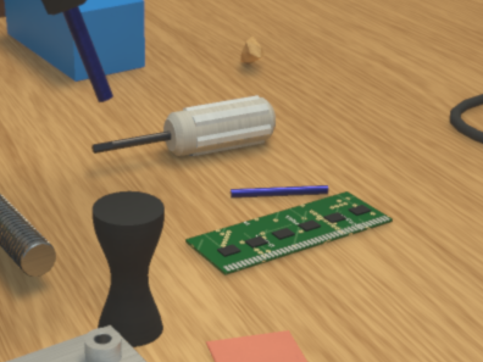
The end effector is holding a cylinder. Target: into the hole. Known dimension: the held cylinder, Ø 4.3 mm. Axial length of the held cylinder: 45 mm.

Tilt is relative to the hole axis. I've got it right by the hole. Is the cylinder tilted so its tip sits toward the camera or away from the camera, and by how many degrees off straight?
Tip toward the camera, 7°
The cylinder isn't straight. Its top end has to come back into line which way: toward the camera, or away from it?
toward
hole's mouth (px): (102, 338)
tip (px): (105, 99)
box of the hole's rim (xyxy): [93, 333, 111, 343]
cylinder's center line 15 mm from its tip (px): (84, 45)
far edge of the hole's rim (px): (102, 333)
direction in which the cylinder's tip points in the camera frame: [0.36, 0.83, 0.42]
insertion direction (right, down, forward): [0.02, 0.84, 0.54]
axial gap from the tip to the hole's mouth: 78.2 mm
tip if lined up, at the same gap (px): (93, 98)
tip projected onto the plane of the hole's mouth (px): (113, 339)
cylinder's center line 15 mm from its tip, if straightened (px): (104, 42)
